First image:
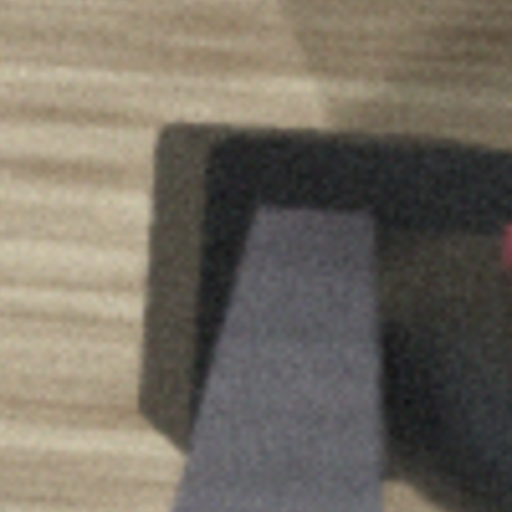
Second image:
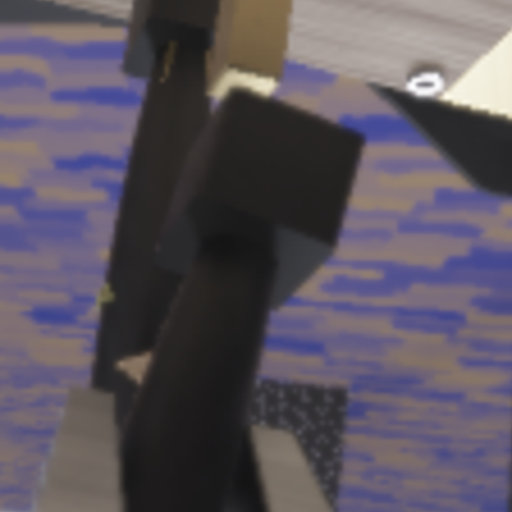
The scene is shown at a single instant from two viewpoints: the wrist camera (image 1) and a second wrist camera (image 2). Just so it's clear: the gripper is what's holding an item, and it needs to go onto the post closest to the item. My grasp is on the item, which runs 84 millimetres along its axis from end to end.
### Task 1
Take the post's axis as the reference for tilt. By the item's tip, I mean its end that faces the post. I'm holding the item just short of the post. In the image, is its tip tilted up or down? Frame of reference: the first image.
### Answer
Up
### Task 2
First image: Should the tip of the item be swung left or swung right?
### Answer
It should be swung right.
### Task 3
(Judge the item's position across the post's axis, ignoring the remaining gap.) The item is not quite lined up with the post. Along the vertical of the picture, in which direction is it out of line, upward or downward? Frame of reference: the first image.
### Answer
Downward
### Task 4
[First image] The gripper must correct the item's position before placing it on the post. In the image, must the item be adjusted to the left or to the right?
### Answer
To the right
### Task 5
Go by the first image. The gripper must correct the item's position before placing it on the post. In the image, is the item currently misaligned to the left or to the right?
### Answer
To the left
